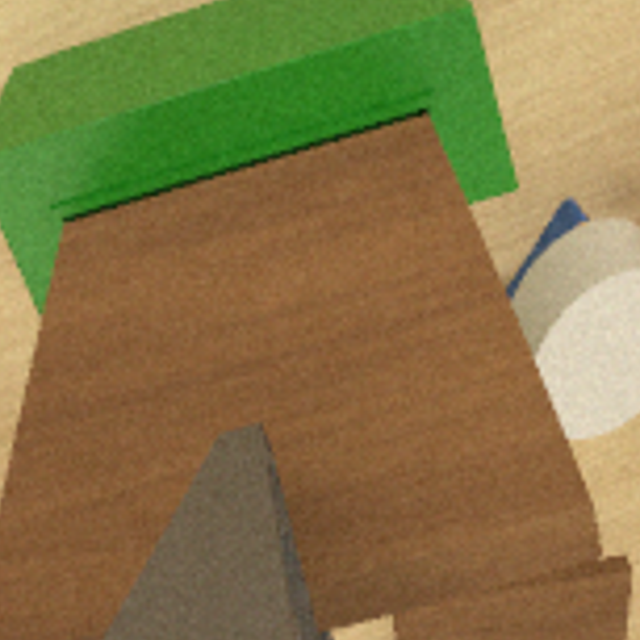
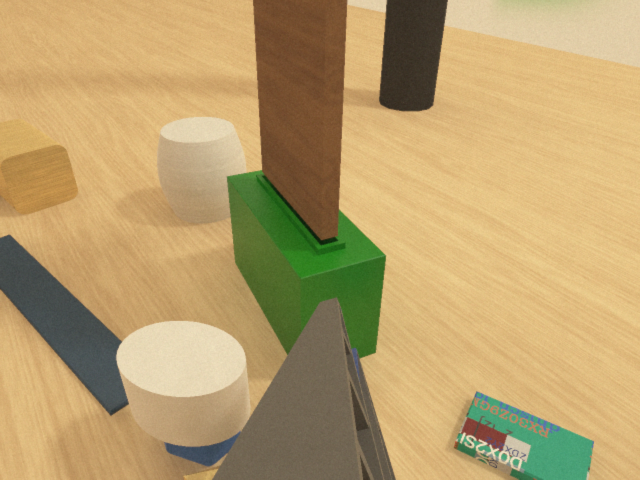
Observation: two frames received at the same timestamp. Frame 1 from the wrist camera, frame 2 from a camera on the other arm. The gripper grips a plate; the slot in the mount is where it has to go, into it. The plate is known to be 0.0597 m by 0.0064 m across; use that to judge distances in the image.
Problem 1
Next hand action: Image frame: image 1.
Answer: It's lined up and straight, so push it straight in.
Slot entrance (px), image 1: [249, 182]
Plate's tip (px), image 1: [249, 187]
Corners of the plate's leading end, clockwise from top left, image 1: [63, 223], [428, 113], [438, 150], [78, 258]
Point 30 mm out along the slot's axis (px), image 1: [255, 270]
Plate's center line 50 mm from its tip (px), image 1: [261, 353]
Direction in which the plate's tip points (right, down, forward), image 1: [0.00, -0.45, 0.89]
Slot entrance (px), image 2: [295, 204]
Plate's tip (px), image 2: [295, 200]
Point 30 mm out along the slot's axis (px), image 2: [294, 132]
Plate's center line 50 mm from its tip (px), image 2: [294, 71]
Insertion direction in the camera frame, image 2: [-0.01, 0.84, 0.55]
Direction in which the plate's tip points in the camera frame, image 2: [-0.01, 0.84, 0.55]
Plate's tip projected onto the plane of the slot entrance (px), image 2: [295, 204]
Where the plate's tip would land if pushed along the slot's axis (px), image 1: [249, 182]

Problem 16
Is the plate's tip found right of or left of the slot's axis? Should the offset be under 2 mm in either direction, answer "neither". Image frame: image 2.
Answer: neither

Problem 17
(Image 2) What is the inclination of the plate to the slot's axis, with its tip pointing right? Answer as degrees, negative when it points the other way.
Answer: 0
